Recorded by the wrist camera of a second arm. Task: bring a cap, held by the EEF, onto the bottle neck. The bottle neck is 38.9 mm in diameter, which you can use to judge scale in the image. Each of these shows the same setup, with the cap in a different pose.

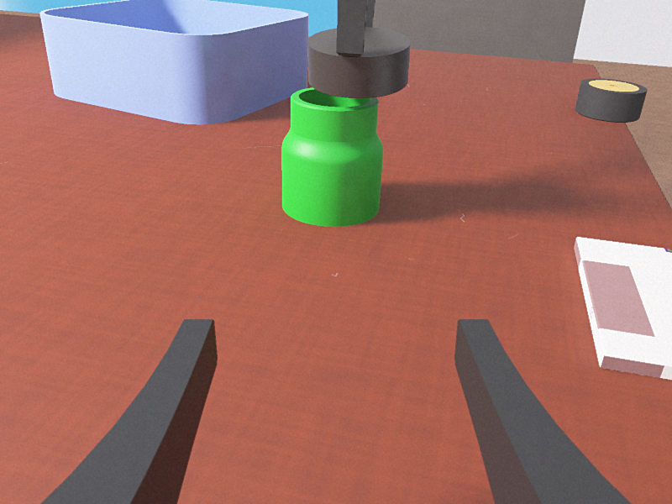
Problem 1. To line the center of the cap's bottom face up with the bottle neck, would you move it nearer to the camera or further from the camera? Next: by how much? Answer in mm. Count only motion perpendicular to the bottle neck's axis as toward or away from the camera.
Further, 0.9 mm

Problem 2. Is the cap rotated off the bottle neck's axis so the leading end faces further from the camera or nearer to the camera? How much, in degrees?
Further, 7°

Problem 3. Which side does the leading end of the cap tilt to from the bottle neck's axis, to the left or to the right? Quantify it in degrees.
Right, 2°
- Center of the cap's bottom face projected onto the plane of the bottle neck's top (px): (357, 98)
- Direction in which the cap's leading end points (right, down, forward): [0.00, 0.82, 0.57]

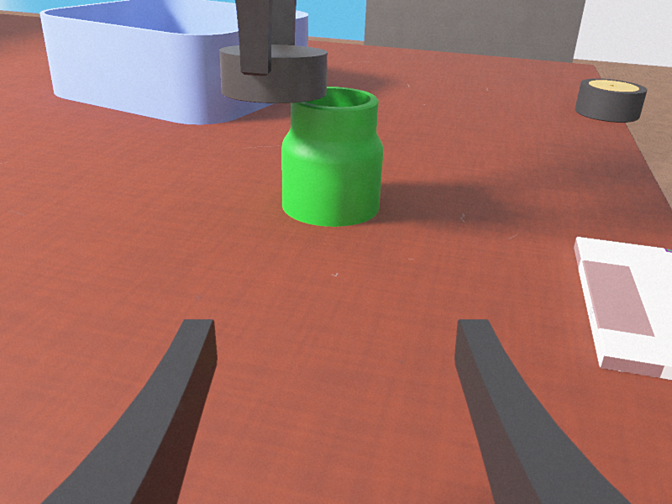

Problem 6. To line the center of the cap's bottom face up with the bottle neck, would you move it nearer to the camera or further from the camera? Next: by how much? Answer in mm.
Further, 16.0 mm

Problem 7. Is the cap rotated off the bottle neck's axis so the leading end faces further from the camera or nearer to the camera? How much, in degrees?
Nearer, 4°

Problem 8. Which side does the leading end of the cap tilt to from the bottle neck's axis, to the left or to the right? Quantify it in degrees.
0°
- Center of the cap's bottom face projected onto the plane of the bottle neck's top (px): (274, 105)
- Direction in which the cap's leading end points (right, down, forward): [-0.03, 0.91, 0.41]

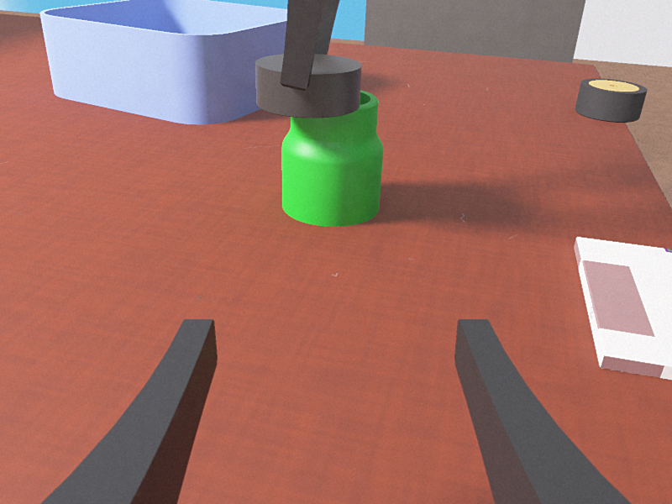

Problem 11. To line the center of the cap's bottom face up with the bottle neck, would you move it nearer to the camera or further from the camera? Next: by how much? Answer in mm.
Further, 15.1 mm

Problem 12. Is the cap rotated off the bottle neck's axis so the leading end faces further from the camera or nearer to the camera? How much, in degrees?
Nearer, 1°

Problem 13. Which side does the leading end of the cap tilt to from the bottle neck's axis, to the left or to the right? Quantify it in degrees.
0°
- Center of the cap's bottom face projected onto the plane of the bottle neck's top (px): (308, 105)
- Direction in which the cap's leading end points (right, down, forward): [-0.03, 0.89, 0.46]

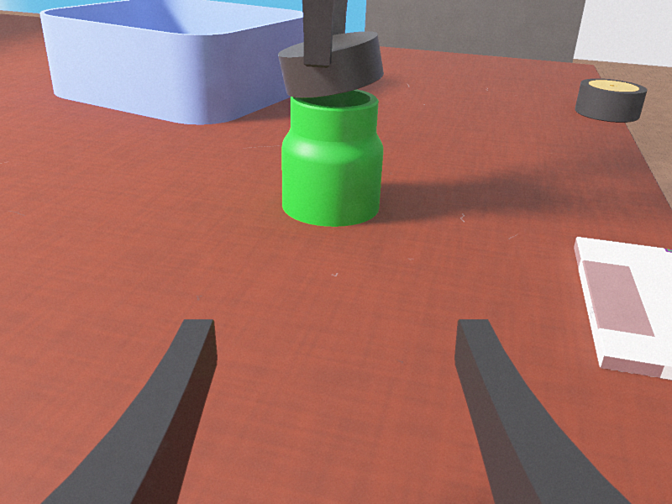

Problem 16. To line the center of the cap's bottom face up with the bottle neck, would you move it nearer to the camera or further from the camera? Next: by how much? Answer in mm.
Further, 0.1 mm

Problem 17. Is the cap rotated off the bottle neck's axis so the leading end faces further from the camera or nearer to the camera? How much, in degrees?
Nearer, 1°

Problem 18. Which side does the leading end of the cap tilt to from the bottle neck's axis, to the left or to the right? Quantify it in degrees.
Right, 13°
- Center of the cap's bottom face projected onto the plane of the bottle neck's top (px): (334, 97)
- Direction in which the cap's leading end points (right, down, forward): [0.19, 0.87, 0.45]

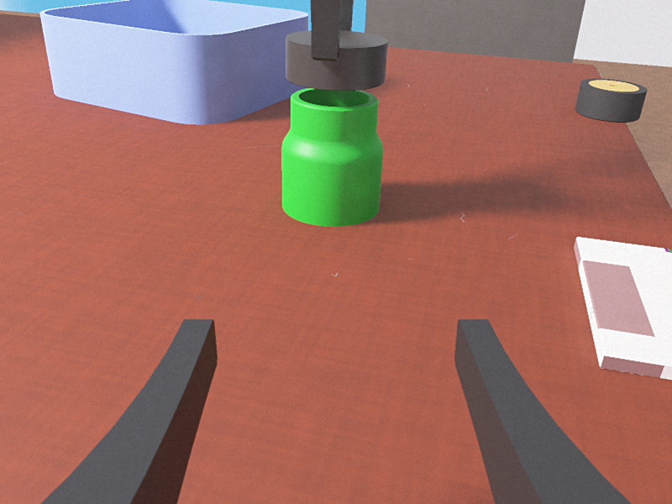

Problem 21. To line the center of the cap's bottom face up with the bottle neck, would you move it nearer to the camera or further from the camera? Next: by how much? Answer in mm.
0.0 mm

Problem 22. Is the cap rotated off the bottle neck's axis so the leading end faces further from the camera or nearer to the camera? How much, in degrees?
0°

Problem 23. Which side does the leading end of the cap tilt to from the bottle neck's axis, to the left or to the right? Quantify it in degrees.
0°
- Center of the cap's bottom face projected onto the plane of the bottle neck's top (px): (334, 97)
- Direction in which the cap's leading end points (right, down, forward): [-0.04, 0.88, 0.48]

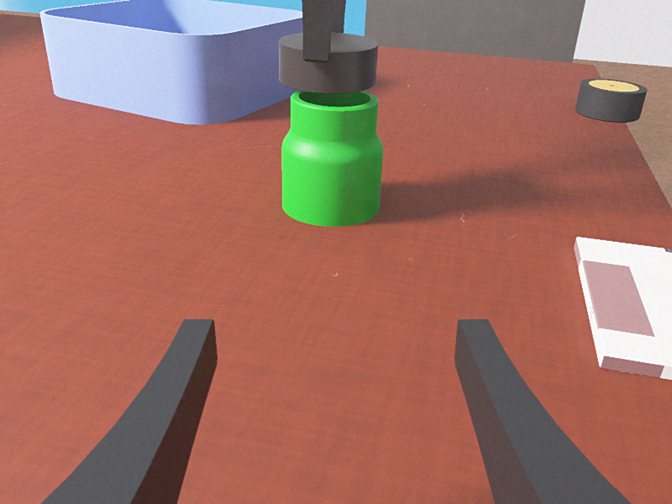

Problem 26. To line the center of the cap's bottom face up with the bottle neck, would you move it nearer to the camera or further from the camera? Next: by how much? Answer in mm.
Nearer, 6.6 mm

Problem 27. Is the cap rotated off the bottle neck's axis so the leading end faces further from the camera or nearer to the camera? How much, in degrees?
Further, 1°

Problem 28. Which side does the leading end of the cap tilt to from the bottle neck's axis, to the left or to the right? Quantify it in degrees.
0°
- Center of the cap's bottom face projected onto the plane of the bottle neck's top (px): (327, 93)
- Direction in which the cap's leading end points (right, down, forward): [-0.03, 0.87, 0.50]

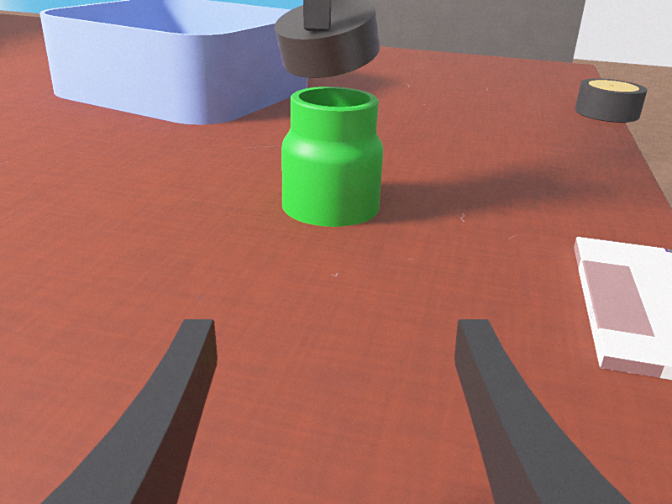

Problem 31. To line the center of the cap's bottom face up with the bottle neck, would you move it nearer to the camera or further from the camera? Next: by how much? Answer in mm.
Nearer, 6.9 mm

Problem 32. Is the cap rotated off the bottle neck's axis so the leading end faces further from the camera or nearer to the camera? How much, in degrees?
Further, 13°

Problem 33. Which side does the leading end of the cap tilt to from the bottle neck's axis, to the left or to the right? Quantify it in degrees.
Right, 12°
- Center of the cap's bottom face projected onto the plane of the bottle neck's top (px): (329, 93)
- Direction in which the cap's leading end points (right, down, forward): [0.17, 0.74, 0.65]

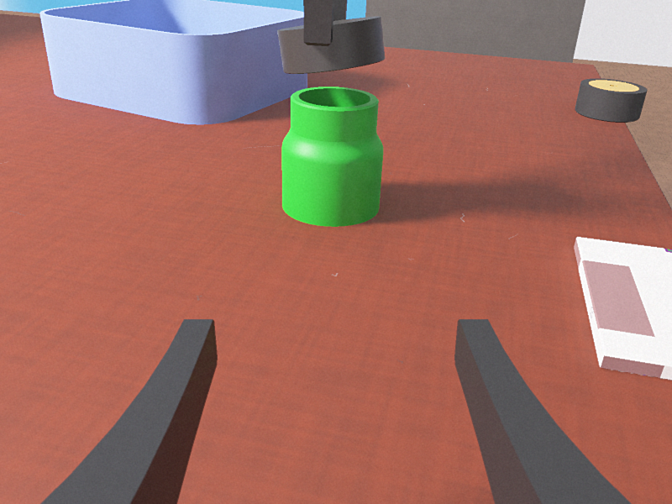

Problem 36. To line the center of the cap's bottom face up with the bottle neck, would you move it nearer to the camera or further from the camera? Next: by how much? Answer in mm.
Further, 5.1 mm

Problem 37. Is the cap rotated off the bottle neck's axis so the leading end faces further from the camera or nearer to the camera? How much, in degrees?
Nearer, 6°

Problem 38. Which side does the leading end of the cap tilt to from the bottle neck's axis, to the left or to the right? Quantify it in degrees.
Right, 9°
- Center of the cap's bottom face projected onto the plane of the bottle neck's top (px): (332, 100)
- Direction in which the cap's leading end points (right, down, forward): [0.12, 0.92, 0.38]
